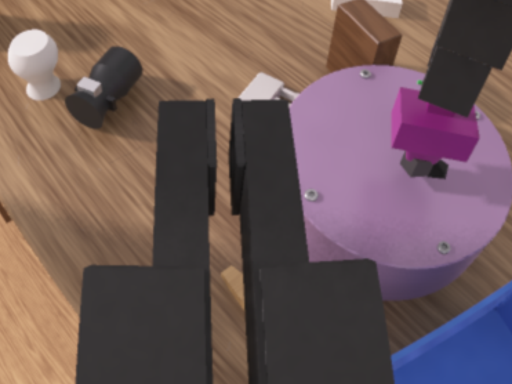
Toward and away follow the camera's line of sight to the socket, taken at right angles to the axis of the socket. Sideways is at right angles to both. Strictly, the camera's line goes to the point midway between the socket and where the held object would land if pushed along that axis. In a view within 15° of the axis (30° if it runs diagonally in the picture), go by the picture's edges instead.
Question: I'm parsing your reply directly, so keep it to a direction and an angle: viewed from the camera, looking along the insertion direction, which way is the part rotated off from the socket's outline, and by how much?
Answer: counterclockwise 14°
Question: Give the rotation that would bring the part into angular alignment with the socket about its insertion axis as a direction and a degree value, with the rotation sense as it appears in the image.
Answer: clockwise 14 deg
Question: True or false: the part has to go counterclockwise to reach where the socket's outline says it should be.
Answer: False.
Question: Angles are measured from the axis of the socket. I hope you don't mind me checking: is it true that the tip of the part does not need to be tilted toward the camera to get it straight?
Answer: Yes
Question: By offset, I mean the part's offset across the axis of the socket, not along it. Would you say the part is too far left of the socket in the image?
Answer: Yes
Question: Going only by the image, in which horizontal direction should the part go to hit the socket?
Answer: Rightward
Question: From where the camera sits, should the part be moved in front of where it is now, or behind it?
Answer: behind
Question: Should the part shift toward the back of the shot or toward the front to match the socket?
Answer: Toward the back
